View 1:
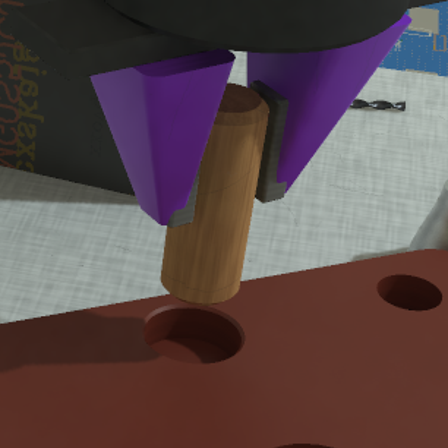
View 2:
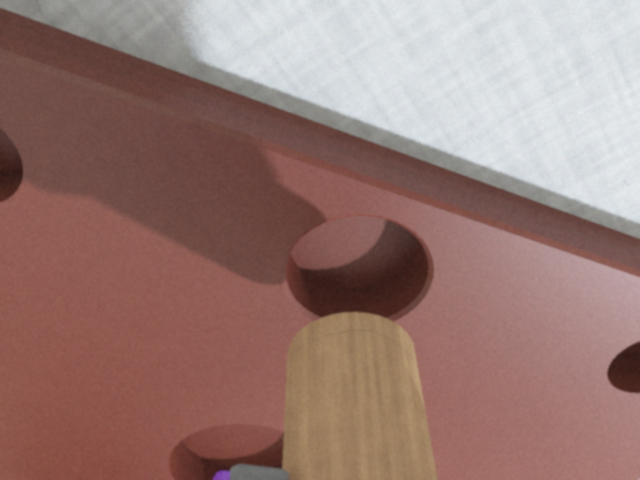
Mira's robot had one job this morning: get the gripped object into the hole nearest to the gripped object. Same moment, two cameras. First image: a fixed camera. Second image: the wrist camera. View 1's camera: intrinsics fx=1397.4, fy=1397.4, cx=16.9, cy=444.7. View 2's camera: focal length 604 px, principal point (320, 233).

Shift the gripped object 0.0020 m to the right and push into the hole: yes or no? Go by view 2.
Yes. It's already straight, so go ahead.
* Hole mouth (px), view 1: (193, 332)
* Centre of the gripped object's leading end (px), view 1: (198, 288)
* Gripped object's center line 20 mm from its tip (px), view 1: (209, 214)
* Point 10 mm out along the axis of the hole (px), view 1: (198, 298)
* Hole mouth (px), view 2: (357, 276)
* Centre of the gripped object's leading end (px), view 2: (350, 347)
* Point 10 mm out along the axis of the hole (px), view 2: (361, 320)
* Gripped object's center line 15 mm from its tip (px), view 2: (356, 435)
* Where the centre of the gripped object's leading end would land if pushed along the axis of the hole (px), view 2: (345, 282)
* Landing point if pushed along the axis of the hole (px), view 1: (191, 337)

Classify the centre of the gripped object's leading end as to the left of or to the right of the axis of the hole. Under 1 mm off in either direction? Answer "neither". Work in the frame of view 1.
neither
